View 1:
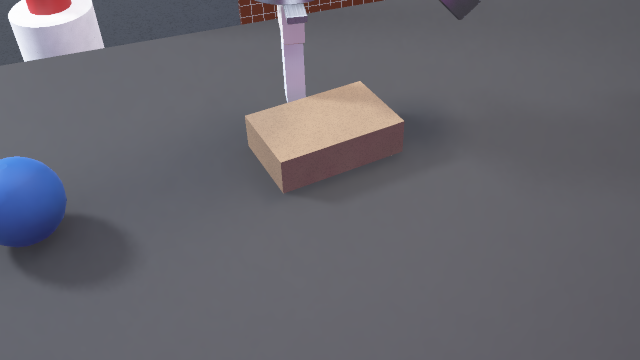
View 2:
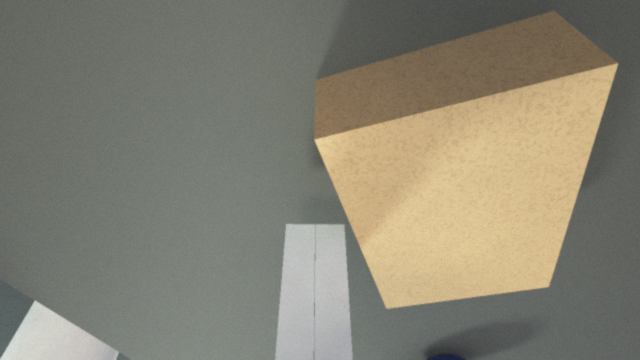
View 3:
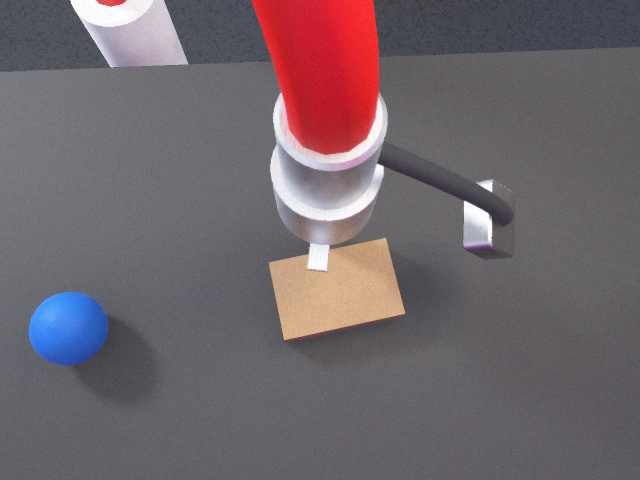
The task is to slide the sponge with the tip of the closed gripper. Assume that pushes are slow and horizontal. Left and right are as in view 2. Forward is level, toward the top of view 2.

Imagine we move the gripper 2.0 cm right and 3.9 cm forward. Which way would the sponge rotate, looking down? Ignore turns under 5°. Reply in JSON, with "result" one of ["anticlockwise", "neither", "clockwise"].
{"result": "clockwise"}

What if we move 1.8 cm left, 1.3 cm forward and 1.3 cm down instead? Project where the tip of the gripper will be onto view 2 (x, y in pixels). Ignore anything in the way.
[269, 189]

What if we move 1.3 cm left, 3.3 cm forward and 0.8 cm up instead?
[274, 194]

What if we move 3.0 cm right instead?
[391, 234]

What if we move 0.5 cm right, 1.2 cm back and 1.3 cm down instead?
[327, 226]

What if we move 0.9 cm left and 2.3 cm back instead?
[295, 265]

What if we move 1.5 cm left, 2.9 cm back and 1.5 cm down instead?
[286, 245]
